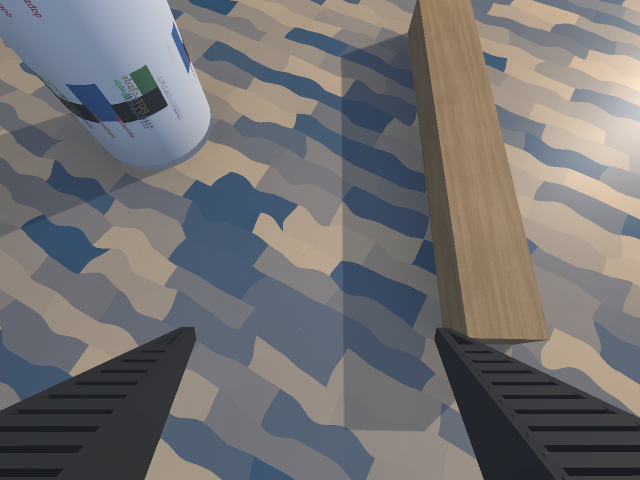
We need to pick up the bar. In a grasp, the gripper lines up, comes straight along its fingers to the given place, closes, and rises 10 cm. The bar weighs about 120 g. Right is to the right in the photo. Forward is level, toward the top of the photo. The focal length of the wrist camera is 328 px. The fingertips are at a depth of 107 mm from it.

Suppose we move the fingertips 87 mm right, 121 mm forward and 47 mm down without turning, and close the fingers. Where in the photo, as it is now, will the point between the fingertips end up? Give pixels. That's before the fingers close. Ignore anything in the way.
(462, 132)

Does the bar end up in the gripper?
Yes

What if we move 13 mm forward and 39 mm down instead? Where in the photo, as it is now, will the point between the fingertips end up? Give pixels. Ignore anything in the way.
(315, 312)

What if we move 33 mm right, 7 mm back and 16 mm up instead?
(438, 355)
